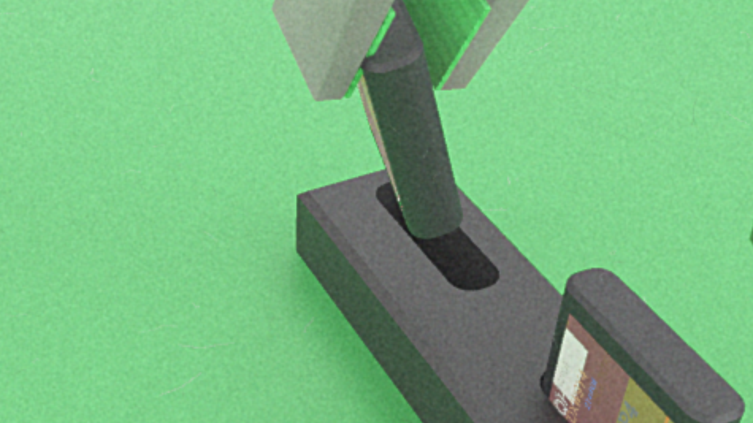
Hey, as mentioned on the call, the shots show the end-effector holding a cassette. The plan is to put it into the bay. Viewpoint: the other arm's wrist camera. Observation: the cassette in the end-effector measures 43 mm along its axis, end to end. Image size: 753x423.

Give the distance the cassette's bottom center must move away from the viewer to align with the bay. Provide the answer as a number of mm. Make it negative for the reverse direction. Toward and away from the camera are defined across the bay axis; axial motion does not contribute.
15.2

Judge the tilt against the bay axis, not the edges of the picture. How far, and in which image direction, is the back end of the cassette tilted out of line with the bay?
15° to the left

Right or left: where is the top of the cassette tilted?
left

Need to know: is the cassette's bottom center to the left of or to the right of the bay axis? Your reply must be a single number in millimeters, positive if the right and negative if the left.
-5.6

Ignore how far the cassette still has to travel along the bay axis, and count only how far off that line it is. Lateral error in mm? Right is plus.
-5.6 mm

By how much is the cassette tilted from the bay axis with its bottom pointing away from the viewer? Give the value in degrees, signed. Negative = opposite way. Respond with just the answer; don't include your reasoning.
10

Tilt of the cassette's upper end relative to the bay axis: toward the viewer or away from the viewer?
Toward

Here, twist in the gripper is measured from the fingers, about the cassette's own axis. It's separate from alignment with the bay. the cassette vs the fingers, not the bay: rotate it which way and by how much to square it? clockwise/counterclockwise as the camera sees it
counterclockwise, 15°

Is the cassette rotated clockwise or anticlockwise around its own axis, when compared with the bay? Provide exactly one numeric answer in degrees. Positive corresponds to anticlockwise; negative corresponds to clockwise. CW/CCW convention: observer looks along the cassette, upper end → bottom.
-15

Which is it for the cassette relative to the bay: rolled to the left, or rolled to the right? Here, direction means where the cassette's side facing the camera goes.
Left

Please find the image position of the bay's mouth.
[434, 232]

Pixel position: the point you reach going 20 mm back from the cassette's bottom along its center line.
[394, 94]

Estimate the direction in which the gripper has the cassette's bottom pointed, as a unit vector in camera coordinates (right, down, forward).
[0.29, 0.63, 0.72]

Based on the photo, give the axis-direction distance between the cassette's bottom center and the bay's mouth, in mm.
27.3

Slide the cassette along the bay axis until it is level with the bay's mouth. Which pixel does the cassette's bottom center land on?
[403, 274]
